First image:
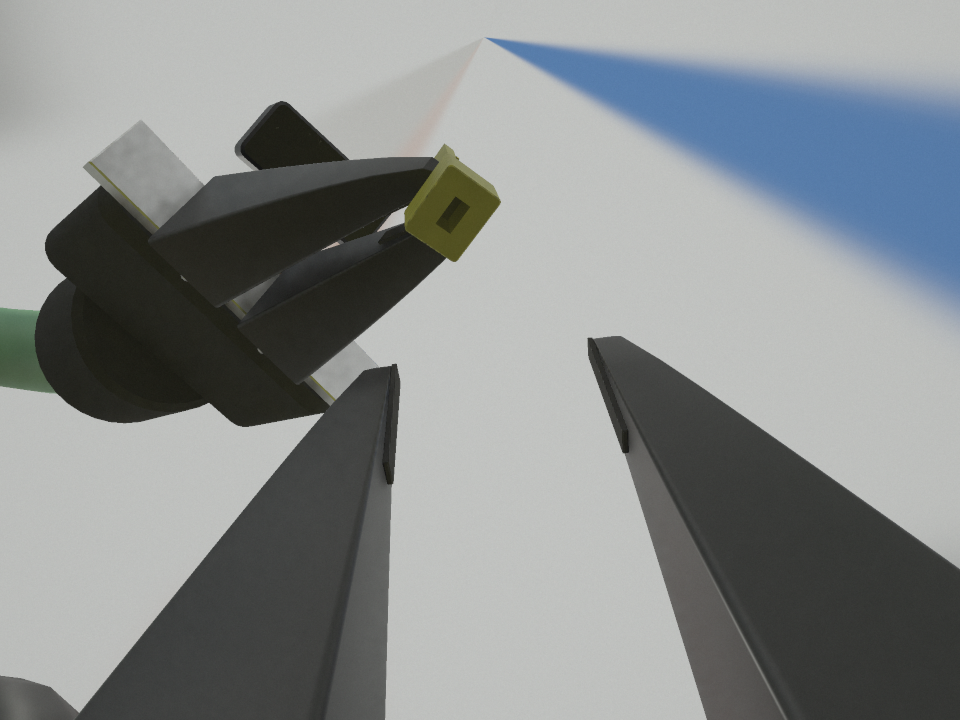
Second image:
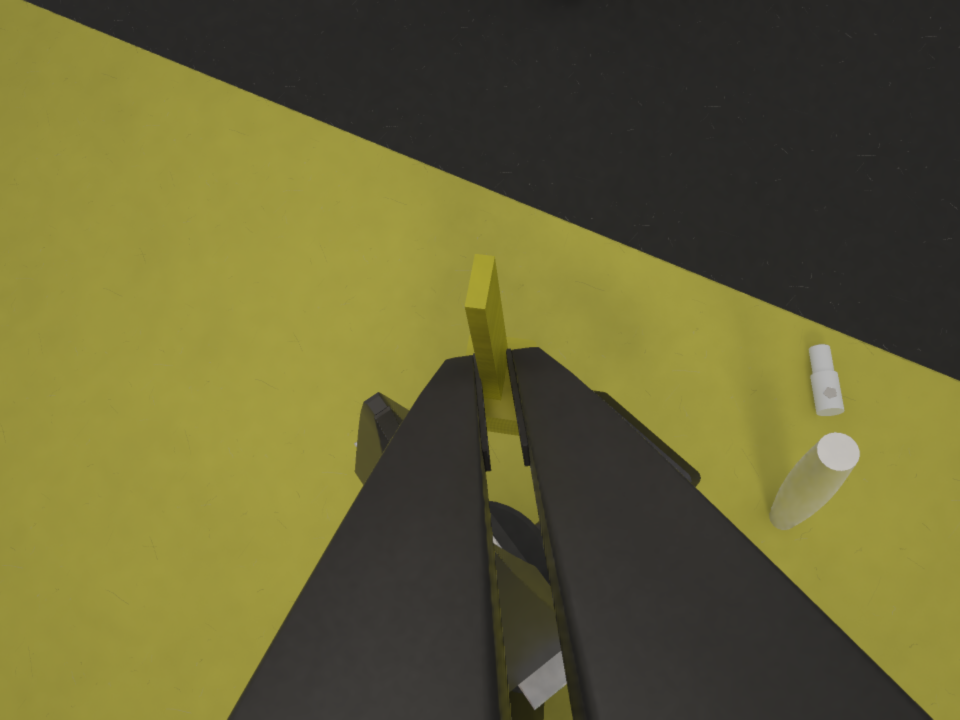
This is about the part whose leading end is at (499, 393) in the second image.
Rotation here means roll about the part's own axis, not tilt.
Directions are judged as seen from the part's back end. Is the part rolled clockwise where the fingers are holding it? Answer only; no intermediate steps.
yes

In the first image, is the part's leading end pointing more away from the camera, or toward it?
toward
